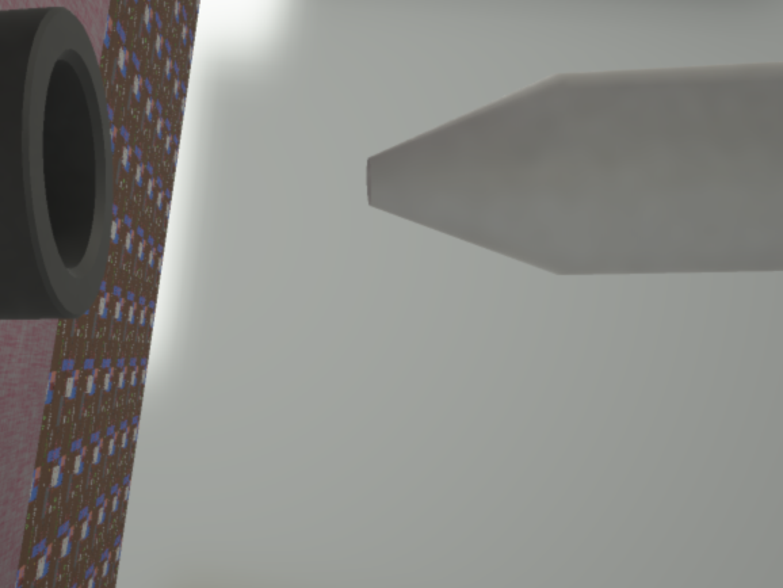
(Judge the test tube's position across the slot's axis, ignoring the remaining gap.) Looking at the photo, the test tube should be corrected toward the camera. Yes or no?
No
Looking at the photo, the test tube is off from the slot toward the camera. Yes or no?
Yes
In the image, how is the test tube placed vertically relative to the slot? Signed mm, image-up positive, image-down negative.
-2.3 mm
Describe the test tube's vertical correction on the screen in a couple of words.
Move it up
